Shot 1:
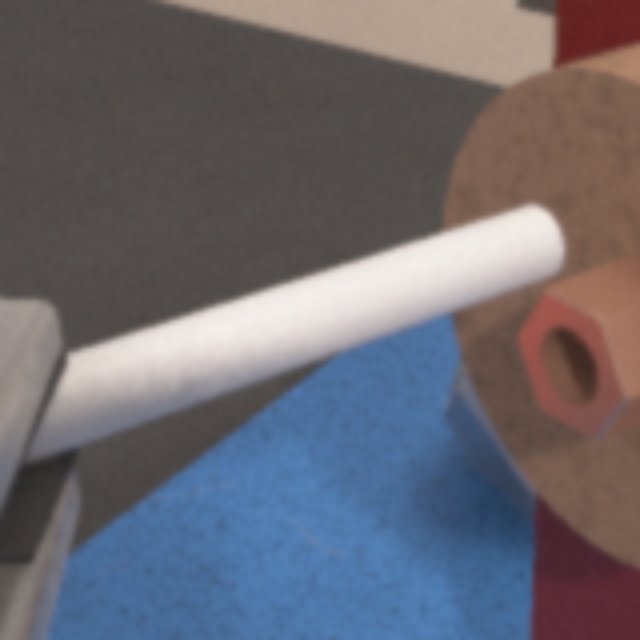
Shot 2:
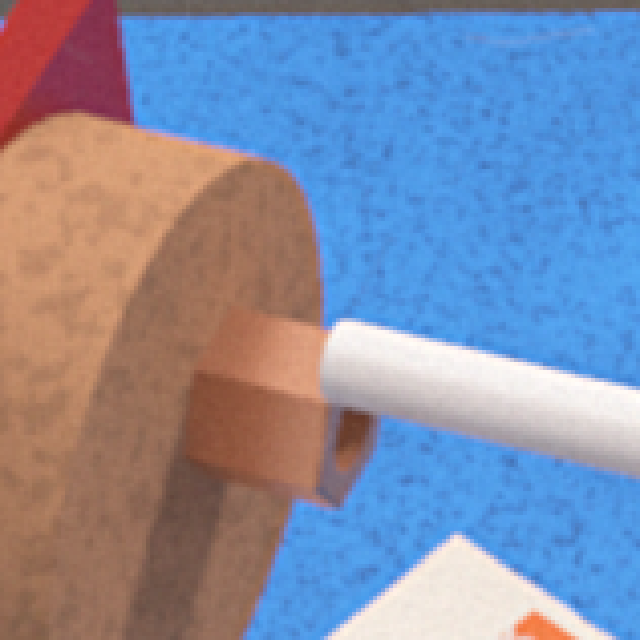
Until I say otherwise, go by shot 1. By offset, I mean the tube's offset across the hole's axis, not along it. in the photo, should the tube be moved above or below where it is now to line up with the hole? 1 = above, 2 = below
2

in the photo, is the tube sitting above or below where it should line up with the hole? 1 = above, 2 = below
1

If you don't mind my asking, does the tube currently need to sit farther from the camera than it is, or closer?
farther

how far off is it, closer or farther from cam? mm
closer, 5 mm
